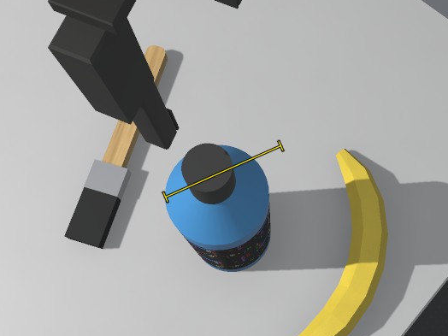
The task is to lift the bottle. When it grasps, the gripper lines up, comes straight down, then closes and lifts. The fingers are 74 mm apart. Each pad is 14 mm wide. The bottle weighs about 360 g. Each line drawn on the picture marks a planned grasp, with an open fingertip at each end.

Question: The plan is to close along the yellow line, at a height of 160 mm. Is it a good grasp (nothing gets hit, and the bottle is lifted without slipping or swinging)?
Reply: Yes
